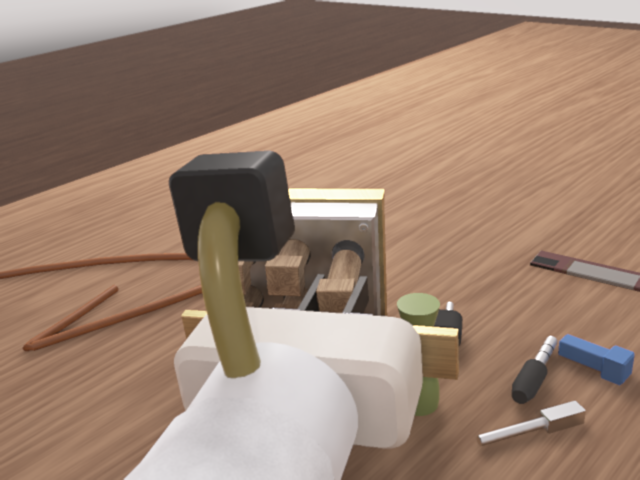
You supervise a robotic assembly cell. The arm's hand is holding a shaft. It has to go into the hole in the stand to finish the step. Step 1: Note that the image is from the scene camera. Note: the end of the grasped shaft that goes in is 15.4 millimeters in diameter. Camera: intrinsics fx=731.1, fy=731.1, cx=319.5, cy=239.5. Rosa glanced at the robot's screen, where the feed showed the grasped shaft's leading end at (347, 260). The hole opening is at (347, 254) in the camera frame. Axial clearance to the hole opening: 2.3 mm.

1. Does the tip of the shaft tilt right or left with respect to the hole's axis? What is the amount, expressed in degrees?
Left, 0.7°

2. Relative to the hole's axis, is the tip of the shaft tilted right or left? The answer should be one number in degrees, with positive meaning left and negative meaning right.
0.7

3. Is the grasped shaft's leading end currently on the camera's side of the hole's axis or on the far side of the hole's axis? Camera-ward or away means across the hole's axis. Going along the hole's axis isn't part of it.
Far side

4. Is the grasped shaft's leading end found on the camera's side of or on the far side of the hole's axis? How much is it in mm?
Far side, 2.4 mm

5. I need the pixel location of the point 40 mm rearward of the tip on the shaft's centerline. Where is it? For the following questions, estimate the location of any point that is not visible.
(337, 298)

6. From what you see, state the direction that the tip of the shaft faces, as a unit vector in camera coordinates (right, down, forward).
[0.15, -0.44, 0.88]

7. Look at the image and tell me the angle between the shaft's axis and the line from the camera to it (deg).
28.9°
